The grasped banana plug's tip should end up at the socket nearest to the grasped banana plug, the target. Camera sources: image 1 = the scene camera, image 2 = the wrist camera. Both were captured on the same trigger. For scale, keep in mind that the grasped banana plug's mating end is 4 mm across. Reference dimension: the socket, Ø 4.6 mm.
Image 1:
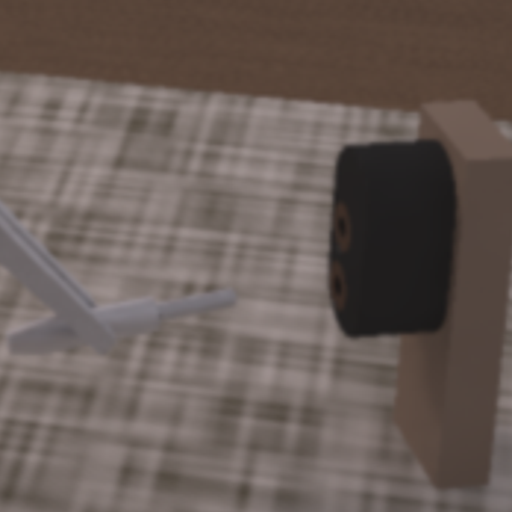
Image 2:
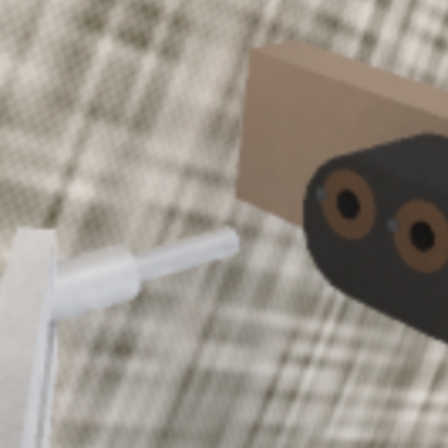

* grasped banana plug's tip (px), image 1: (235, 296)
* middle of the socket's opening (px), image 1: (337, 285)
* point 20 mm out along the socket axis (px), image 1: (247, 292)
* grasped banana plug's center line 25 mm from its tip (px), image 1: (122, 320)
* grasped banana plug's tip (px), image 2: (233, 239)
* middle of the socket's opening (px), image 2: (348, 204)
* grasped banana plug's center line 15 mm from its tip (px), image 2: (142, 266)
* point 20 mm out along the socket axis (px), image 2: (252, 233)
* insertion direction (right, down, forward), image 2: [0.77, -0.08, 0.63]
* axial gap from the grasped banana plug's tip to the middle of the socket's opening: 22.9 mm
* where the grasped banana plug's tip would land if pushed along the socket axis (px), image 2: (344, 205)
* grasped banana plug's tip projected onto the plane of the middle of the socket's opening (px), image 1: (338, 289)
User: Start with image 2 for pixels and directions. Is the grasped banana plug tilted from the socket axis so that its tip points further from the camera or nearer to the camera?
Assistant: nearer
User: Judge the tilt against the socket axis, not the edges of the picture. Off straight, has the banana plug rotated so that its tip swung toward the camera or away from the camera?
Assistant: Toward the camera
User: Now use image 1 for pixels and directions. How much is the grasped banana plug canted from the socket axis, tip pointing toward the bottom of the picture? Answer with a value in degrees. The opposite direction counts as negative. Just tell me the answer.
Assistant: -7
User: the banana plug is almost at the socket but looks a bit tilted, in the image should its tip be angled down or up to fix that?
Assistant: its tip should be angled down.
